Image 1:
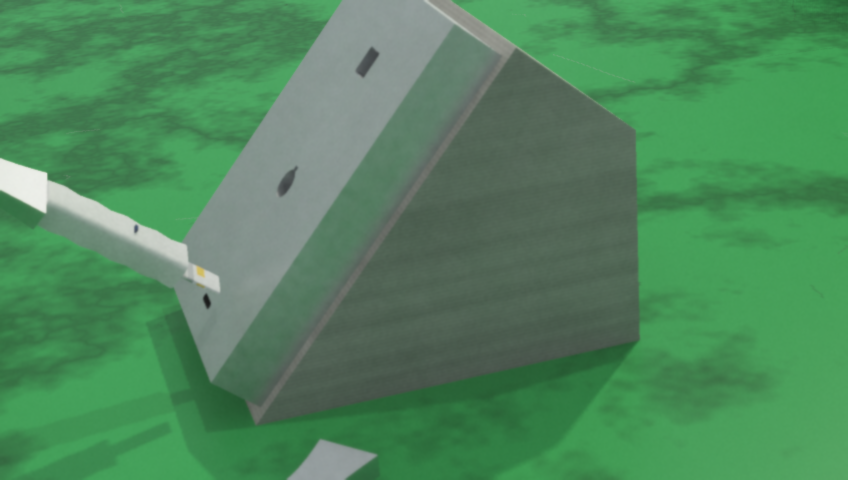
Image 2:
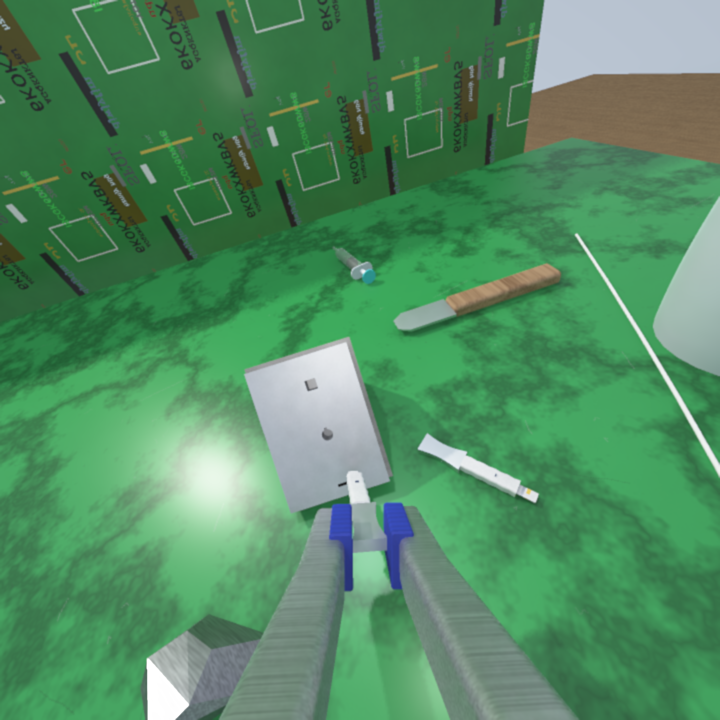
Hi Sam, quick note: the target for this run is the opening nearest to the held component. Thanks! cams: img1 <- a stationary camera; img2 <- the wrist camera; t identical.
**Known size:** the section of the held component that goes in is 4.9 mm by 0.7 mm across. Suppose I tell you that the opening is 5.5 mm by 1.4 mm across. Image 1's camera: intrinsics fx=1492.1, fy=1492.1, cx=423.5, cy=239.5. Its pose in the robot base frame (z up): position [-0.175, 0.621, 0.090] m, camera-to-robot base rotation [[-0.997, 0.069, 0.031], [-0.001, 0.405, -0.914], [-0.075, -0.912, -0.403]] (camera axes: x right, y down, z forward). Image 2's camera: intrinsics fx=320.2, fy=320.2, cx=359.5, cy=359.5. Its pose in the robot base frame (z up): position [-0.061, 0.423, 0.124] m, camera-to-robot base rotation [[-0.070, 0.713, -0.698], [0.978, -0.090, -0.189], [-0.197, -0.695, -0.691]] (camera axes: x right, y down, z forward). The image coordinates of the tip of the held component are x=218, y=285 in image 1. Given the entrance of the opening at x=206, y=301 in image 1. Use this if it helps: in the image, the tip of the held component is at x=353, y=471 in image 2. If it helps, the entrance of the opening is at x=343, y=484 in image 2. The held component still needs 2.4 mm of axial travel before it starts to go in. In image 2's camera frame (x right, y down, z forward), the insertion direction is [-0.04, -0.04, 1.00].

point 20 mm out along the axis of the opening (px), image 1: x=111, y=251
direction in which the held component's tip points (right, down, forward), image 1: [0.76, 0.41, 0.50]
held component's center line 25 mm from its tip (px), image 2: x=358, y=495
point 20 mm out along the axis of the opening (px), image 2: x=343, y=503
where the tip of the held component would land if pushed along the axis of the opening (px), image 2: x=353, y=469
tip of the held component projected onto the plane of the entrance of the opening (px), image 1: x=229, y=291
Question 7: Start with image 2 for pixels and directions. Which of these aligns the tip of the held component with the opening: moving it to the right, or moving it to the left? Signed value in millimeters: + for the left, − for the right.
+4.9
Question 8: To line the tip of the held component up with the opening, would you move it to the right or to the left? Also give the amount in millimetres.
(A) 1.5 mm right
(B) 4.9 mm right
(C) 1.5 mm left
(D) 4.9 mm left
D
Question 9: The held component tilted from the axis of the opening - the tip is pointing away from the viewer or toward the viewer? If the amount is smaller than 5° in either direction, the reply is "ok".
ok
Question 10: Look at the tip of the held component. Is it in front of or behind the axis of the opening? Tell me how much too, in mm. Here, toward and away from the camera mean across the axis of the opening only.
7.0 mm in front
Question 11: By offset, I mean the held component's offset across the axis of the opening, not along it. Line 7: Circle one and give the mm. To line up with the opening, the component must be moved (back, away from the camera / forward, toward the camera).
Back, away from the camera, 7.0 mm
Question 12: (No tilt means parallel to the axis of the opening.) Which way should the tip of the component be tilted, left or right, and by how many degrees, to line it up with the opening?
Right, 4 degrees
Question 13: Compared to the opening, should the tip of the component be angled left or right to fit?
Right.
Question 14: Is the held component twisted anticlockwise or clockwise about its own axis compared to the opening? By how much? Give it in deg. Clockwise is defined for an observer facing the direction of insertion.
17° clockwise
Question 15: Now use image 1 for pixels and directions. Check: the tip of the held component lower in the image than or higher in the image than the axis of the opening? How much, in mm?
3.4 mm higher
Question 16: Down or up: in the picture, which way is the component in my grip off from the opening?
up
